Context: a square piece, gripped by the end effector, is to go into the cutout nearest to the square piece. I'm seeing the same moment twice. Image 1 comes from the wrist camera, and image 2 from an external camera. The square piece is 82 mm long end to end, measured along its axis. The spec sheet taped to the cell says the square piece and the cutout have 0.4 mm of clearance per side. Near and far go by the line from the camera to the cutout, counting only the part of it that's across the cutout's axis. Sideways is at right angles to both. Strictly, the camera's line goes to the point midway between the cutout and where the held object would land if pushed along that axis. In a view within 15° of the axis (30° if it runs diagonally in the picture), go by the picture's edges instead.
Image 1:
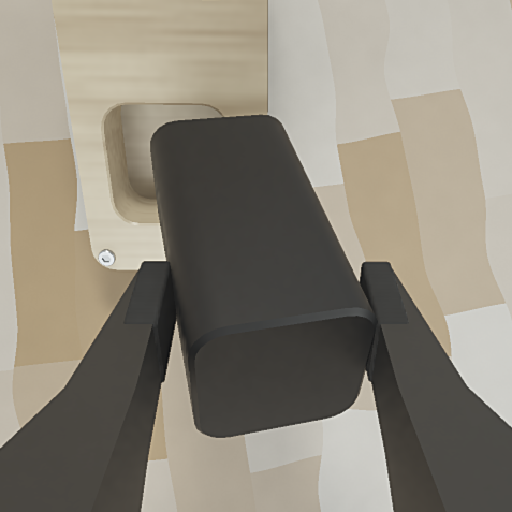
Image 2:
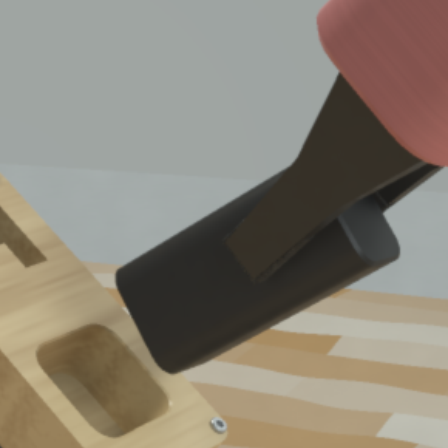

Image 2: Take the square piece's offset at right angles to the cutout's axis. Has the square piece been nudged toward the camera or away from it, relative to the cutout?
Away from it

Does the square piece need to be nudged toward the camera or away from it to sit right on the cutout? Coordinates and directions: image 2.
Toward it

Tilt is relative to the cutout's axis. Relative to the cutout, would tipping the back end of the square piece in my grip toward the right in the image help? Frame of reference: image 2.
No

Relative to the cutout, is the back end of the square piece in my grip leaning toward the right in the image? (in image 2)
Yes

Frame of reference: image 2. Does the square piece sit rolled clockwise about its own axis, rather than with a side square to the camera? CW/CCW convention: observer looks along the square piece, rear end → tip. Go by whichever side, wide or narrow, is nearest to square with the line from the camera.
Yes
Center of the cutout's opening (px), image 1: (168, 167)
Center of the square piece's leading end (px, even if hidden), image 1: (219, 175)
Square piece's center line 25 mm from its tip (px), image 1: (234, 224)
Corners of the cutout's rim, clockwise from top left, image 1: (99, 104), (226, 106), (230, 224), (115, 223)
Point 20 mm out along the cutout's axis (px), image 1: (159, 185)
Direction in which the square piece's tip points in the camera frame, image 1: [-0.25, -0.72, 0.65]
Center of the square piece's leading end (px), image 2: (159, 317)
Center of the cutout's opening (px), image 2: (104, 378)
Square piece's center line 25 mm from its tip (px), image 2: (216, 285)
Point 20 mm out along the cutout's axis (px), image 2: (132, 342)
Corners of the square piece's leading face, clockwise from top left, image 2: (109, 274), (158, 263), (208, 359), (161, 376)
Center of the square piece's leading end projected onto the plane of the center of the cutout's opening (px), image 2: (130, 355)
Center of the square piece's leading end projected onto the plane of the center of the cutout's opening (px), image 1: (223, 157)

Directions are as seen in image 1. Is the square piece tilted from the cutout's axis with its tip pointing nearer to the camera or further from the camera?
Nearer

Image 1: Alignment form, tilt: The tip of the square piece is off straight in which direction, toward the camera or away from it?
The tip is off straight by 11° toward the camera.
